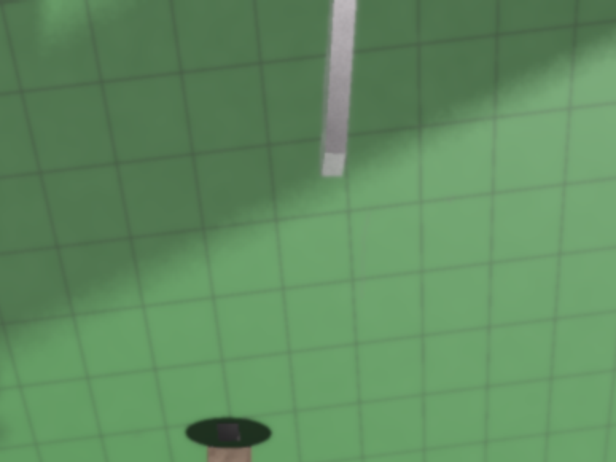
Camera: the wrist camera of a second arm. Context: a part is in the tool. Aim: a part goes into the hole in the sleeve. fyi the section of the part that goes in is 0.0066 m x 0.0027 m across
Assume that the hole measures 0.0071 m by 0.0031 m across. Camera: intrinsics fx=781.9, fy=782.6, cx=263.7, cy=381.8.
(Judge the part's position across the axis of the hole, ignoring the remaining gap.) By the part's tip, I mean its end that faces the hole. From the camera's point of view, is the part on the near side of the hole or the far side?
The far side.

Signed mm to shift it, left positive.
13.1 mm

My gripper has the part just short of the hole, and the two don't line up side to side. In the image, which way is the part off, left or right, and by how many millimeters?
Right, 13.1 mm
